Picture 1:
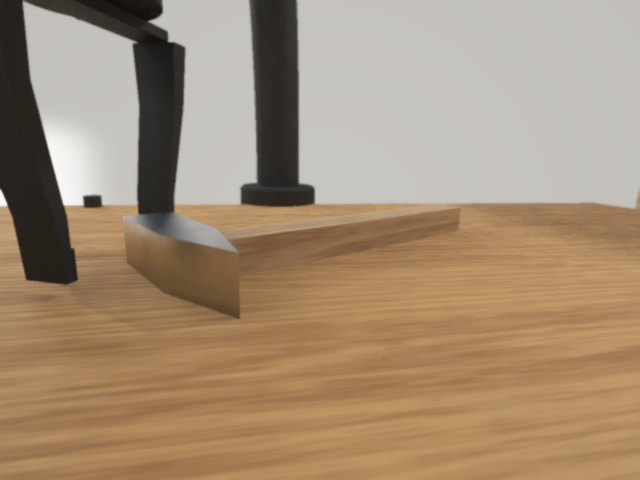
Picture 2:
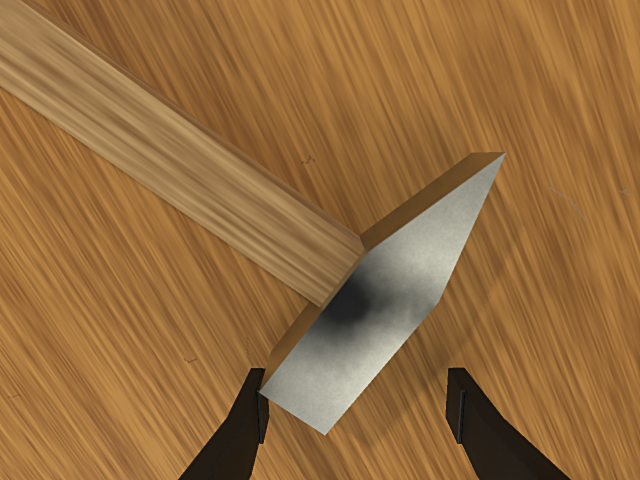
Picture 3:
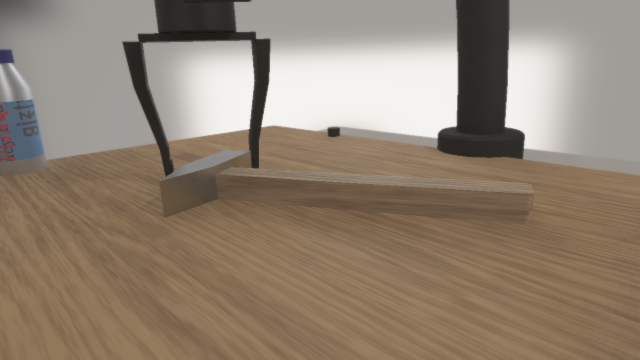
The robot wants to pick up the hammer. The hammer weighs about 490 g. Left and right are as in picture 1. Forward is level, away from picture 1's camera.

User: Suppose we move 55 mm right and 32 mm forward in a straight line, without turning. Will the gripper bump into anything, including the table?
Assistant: Yes
